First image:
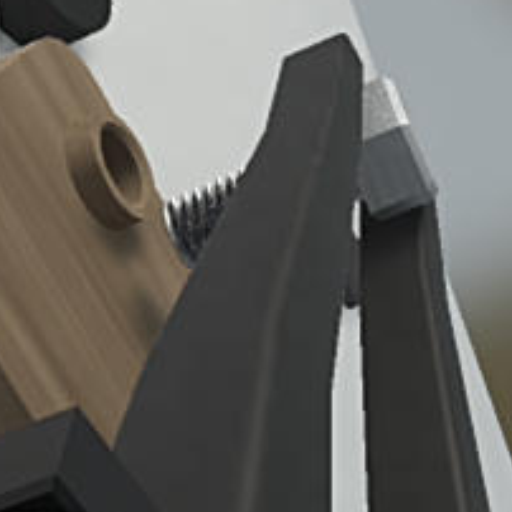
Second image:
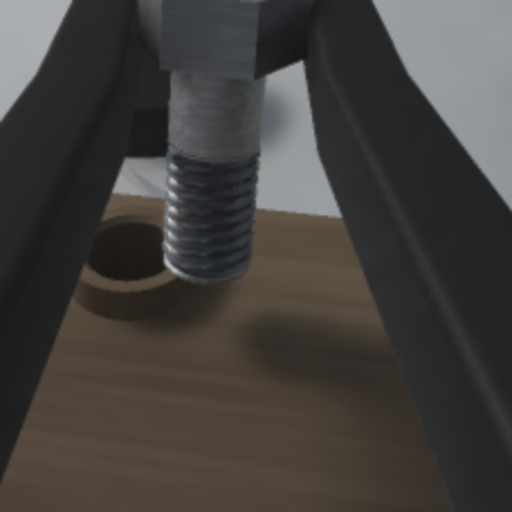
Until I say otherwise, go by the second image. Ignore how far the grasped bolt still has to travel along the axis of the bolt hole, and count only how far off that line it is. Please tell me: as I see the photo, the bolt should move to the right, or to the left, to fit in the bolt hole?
To the left
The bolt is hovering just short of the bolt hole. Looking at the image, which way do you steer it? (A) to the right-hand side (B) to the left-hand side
B
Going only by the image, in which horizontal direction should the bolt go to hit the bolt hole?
Leftward
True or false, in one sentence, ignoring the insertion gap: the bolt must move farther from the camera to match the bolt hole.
True, it must move farther from the camera.
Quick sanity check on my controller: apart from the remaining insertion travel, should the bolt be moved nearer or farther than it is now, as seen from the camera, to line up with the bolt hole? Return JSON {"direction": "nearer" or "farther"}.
{"direction": "farther"}
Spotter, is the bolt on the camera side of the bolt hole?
Yes
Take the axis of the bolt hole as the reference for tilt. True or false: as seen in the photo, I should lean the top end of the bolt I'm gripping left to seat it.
True
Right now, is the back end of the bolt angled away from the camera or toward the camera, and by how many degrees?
Away from the camera, 7 degrees
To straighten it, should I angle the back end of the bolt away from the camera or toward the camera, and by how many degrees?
Toward the camera, 7 degrees
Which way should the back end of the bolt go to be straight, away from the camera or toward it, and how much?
Toward the camera, 7 degrees.
